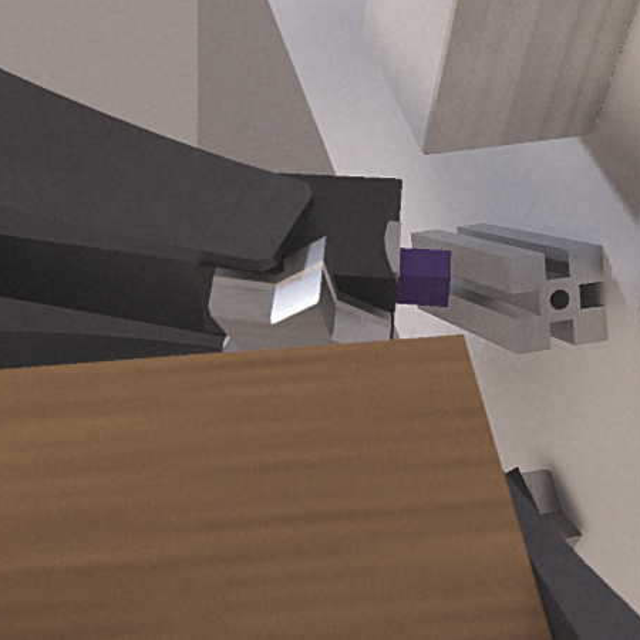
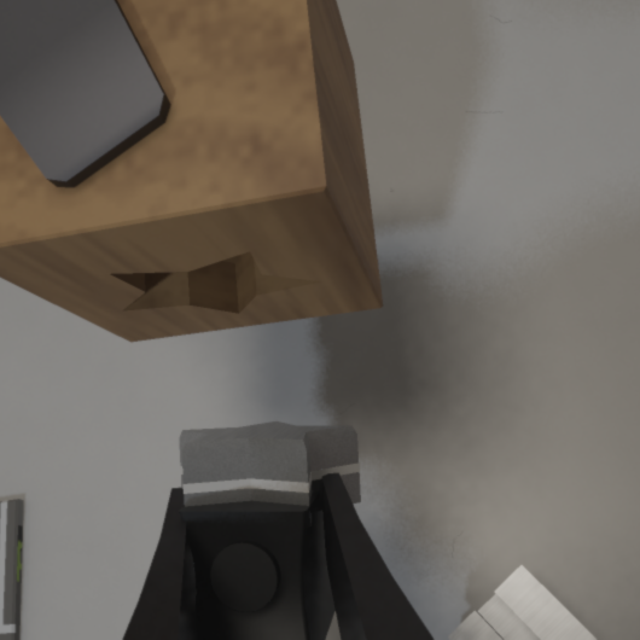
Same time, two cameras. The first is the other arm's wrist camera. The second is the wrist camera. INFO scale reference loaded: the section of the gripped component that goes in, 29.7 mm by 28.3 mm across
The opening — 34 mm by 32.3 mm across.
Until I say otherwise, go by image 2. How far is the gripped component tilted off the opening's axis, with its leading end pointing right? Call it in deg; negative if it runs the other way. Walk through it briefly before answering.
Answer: Leading end at [259, 431]
30 mm back along its center line: [269, 622]
If it were straight, that would be at [275, 631]
The difference has a component of 4.4 px left
At about 6.52 px/mm, that's 4.4 / 6.52 = 0.7 mm
Its rear end leans asin(0.7 / 30) = 1° that way, so its leading end points right
Answer: 1
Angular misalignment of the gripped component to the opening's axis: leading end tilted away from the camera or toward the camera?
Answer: Toward
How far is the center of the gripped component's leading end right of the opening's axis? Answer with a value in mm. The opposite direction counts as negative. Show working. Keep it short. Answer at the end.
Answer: Leading end at [259, 431], opening at [208, 288]
Gap along the axis ≈ 21.9 mm
Pushed straight in, it lands at [249, 298]
Its miss has a component of 39.7 px right
Scale that way ≈ 6.23 px/mm
Offset = 39.7 / 6.23 = 6.4 mm
Answer: 6.4
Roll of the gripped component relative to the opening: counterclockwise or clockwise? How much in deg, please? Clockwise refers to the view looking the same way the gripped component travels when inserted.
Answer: Clockwise, 2°
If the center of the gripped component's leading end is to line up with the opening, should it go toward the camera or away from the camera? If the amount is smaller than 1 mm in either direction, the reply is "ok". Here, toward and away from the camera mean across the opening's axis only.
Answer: Toward
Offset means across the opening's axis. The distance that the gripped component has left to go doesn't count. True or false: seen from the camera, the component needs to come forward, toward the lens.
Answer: True
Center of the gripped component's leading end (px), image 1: [289, 352]
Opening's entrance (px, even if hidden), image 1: [243, 459]
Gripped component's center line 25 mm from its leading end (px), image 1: [305, 235]
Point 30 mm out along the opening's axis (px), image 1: [230, 302]
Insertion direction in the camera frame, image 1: [0.05, 0.72, -0.70]
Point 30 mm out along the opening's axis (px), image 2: [221, 483]
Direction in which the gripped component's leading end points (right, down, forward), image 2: [-0.05, -1.00, 0.03]
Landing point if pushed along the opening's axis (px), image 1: [305, 470]
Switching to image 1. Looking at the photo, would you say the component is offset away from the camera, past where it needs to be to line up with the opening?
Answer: Yes
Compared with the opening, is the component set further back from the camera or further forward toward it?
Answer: Further back
